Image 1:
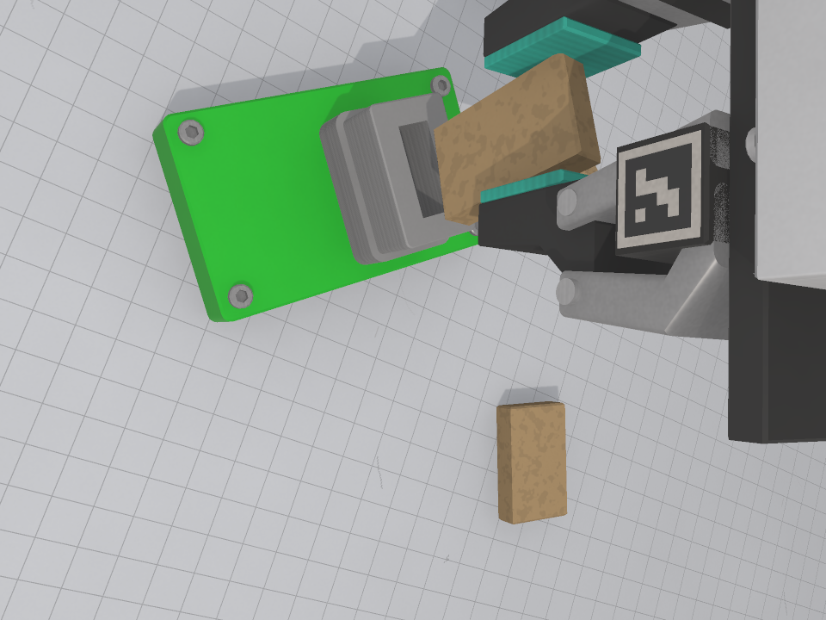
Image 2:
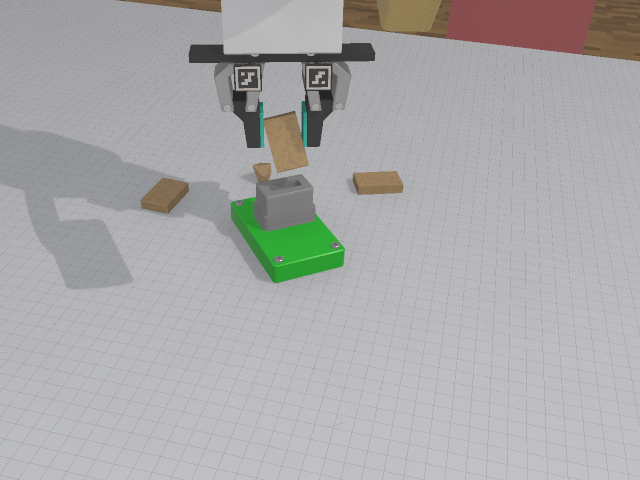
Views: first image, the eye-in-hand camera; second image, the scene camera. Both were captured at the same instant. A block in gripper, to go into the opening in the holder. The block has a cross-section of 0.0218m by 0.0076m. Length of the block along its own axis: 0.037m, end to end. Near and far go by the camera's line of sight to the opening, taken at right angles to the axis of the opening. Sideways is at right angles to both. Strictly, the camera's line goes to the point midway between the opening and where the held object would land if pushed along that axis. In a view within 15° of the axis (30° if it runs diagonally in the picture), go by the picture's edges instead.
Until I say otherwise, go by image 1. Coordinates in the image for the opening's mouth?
(425, 169)
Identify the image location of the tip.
(449, 178)
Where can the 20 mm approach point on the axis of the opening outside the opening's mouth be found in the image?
(470, 152)
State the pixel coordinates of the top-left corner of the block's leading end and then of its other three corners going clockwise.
(434, 134), (453, 140), (464, 223), (444, 218)
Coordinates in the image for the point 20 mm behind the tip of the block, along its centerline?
(516, 141)
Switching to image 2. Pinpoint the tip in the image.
(292, 167)
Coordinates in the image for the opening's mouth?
(284, 185)
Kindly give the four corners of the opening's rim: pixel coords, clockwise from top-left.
(267, 185), (297, 179), (302, 185), (271, 191)
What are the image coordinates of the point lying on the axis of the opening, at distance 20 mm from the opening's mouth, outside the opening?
(285, 159)
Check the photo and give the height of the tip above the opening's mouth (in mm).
14.5
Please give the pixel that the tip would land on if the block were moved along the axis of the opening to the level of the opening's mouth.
(292, 186)
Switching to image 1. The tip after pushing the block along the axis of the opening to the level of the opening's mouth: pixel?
(417, 189)
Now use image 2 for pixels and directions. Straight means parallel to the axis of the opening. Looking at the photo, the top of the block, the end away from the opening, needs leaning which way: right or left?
right
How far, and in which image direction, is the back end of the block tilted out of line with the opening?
15.7° to the left
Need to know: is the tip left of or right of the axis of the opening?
Right
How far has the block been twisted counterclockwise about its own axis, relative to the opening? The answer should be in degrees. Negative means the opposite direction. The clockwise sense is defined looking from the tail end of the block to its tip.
-20.6
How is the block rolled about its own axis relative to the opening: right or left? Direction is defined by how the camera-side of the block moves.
Left
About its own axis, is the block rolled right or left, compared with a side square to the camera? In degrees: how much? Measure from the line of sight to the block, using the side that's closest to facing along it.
2.7 deg left
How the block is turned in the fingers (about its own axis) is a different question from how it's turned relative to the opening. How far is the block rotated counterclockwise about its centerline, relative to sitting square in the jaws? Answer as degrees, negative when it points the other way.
-1.5
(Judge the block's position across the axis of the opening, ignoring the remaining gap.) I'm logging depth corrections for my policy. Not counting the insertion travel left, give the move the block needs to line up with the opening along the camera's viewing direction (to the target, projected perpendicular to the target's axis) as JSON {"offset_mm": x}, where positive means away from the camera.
{"offset_mm": 1.6}
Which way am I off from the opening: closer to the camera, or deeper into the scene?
Closer to the camera.
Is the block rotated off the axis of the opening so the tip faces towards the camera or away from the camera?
Towards
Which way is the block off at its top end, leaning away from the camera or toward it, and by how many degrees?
Away from the camera, 12.5°
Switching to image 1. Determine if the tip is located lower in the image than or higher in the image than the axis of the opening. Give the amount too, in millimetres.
3.9 mm lower
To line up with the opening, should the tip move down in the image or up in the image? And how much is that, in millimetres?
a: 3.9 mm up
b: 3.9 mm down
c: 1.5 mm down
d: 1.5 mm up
a
